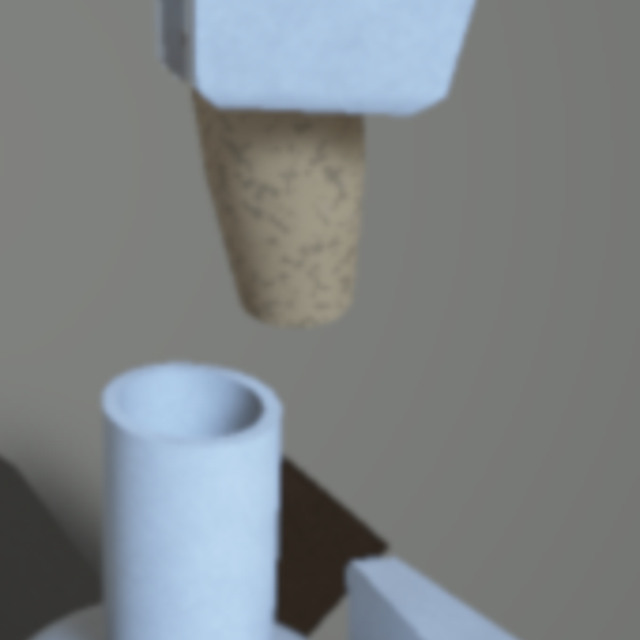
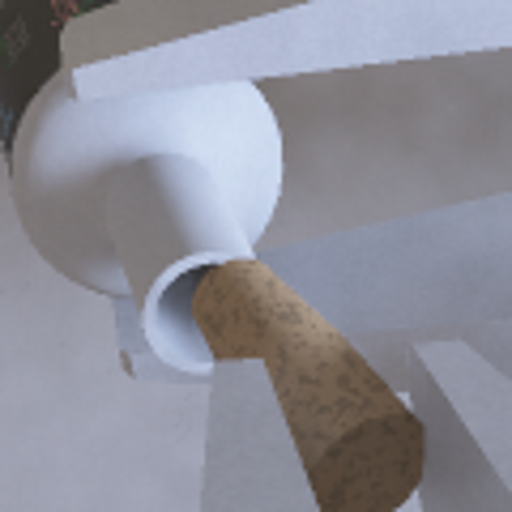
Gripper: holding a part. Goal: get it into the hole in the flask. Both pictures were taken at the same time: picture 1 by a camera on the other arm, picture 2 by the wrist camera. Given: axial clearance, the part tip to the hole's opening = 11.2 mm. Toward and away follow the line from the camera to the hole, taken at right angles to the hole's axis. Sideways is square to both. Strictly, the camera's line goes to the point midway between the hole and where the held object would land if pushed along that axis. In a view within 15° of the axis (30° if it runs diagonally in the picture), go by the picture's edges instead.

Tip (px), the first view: (295, 293)
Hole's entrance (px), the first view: (190, 402)
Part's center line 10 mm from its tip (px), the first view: (286, 202)
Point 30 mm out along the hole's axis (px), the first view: (195, 96)
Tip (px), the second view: (232, 294)
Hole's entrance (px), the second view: (209, 313)
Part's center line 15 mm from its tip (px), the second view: (301, 386)
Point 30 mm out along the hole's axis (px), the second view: (281, 477)
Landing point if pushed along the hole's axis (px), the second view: (208, 245)
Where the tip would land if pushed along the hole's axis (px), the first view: (290, 404)
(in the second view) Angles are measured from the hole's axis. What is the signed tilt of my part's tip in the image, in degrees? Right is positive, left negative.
-9°
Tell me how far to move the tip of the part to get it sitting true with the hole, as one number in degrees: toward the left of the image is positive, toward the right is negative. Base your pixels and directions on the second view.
-9°
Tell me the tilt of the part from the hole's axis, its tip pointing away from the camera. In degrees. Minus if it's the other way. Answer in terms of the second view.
-13
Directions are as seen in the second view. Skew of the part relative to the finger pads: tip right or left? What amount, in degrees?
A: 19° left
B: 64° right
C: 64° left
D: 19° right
A
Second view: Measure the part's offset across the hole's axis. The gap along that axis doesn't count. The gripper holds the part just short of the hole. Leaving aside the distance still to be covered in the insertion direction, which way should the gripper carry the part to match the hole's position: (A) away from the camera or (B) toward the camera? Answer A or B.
A
